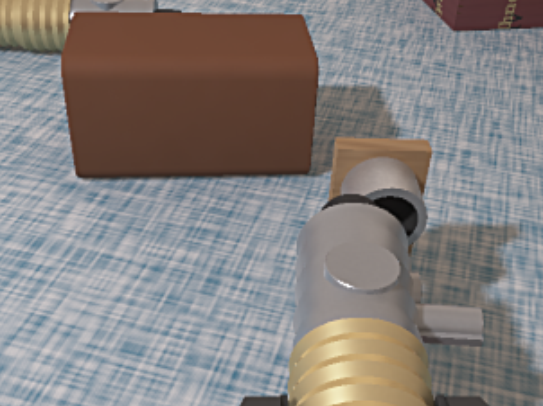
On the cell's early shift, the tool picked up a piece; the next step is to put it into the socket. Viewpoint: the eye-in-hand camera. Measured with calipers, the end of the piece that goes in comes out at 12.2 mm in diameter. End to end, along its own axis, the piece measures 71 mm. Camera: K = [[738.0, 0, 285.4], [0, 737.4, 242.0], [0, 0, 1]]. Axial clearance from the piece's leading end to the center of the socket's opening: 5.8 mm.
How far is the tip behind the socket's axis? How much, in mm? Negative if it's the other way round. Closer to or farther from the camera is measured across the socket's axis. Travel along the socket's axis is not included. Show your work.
Tip at (350, 219), socket at (386, 221)
Gap along the axis ≈ 5.8 mm
Pushed straight in, it lands at (347, 201)
Its miss has a component of 28.7 px toward the viewer
Scale that way ≈ 4.05 px/mm
Offset = 28.7 / 4.05 = 7.1 mm
Answer: -7.1

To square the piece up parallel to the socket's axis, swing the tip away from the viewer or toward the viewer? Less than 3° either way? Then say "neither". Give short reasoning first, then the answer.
If it were straight, the piece would be seen about 38° from end-on
It's seen about 36° from end-on
Its back end leans 38 - 36 = 2° toward the viewer, so its tip points away from the viewer
Answer: neither

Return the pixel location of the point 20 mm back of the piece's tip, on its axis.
(354, 290)

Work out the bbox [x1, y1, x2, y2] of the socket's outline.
[355, 196, 418, 245]

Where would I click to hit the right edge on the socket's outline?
(417, 214)

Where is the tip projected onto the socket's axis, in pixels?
(391, 239)

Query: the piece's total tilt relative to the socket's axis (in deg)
5
